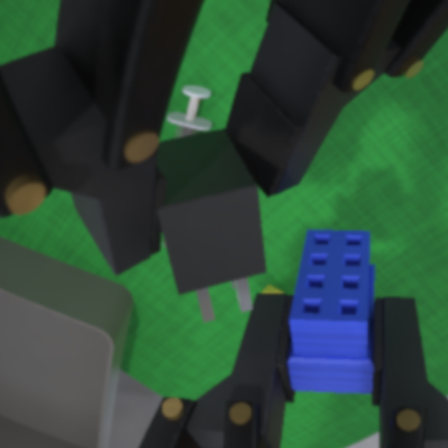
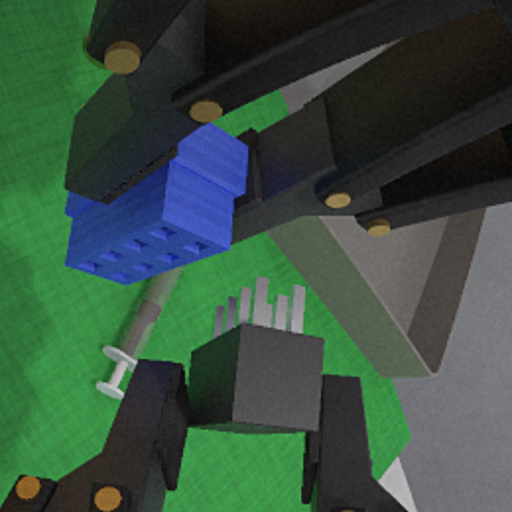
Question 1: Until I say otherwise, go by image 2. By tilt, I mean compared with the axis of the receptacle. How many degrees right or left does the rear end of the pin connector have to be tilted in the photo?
3° right.
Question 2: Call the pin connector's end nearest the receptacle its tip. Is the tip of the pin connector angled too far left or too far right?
Too far right
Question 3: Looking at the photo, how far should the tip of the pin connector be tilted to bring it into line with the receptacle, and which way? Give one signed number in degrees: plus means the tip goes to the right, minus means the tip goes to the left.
-3°
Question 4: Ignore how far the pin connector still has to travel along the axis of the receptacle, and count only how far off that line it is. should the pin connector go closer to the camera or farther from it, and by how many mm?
closer to the camera, 12.1 mm
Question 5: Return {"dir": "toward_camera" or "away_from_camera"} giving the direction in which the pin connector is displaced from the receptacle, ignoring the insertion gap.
{"dir": "away_from_camera"}
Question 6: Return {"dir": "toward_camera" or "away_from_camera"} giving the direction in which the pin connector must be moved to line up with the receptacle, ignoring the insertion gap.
{"dir": "toward_camera"}
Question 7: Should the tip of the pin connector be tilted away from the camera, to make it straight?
Yes
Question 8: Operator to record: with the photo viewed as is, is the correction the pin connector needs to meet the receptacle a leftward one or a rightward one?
Leftward
